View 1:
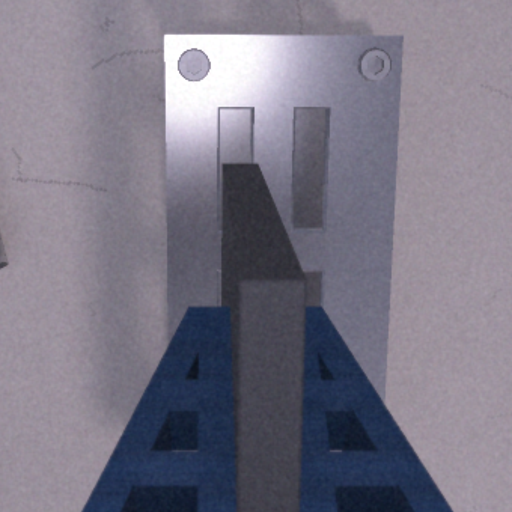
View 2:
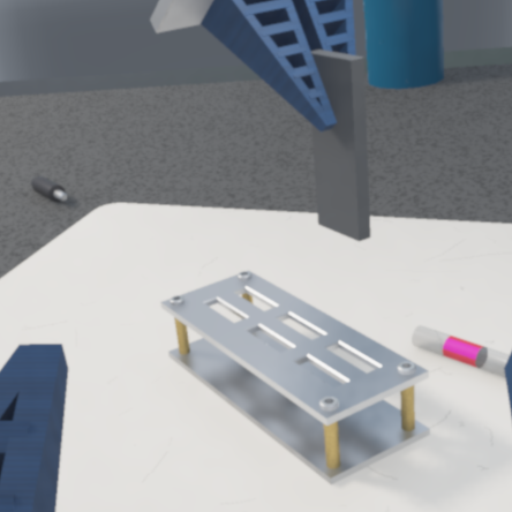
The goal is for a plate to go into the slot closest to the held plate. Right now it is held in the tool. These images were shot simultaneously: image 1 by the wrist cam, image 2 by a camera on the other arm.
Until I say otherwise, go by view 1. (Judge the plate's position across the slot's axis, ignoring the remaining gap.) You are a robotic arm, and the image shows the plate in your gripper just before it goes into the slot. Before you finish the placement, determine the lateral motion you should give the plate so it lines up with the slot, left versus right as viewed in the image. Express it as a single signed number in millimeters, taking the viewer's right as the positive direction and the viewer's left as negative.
+1.8 mm
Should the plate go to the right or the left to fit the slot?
It should go to the right.
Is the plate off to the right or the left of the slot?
It's off to the left.
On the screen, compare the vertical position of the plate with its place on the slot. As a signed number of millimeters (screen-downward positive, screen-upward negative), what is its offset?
+3.5 mm
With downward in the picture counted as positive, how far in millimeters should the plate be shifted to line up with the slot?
-3.5 mm
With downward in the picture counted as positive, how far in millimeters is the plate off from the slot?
+3.5 mm
